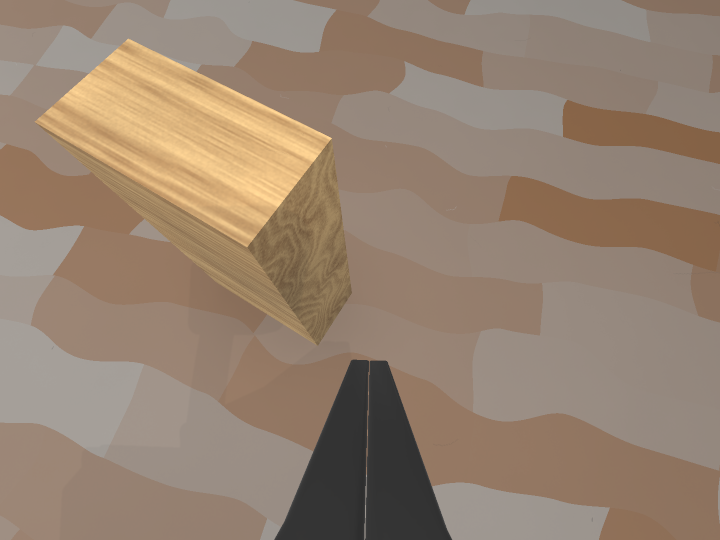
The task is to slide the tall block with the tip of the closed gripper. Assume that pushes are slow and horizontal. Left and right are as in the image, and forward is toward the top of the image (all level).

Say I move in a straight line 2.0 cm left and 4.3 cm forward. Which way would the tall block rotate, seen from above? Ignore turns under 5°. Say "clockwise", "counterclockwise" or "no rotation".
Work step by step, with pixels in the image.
The push goes from (369, 372) to (316, 257).
In the image, it goes mostly up.
The center of mass is at (251, 239). Projected to the push's height, it's at (259, 251).
The push's line passes right of the center of mass.
Pushing up, right of the center of mass, turns it counterclockwise.
Answer: counterclockwise

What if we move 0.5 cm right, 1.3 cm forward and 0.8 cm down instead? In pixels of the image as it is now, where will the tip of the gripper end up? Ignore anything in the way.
(383, 338)

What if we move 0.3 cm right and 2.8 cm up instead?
(378, 361)

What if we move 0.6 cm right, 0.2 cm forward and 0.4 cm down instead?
(385, 367)
